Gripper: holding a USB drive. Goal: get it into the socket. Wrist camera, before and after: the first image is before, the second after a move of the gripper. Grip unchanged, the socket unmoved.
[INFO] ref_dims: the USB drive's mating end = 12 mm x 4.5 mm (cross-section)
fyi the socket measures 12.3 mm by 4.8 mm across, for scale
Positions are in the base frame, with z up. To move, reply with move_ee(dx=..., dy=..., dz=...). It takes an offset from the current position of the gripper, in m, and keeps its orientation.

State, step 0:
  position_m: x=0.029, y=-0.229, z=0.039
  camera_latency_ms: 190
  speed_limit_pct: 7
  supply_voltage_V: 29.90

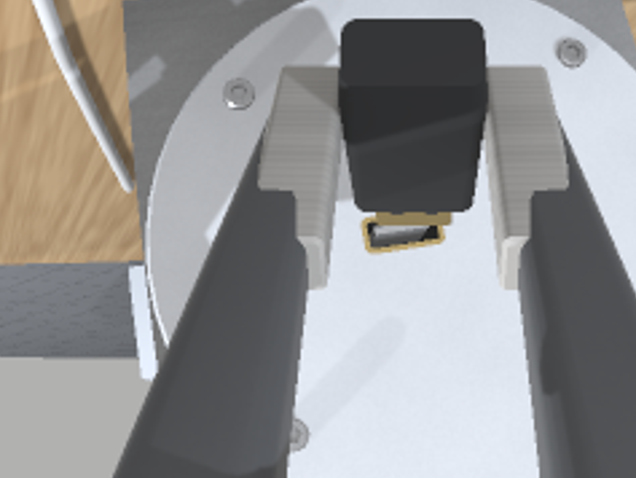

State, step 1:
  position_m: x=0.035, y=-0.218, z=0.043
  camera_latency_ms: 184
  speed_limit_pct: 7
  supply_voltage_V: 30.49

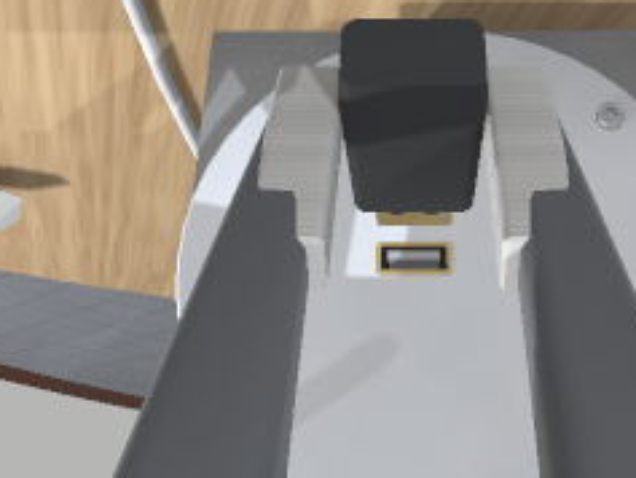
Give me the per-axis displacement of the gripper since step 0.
x=0.006, y=0.011, z=0.004
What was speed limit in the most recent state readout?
7%
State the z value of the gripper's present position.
0.043 m
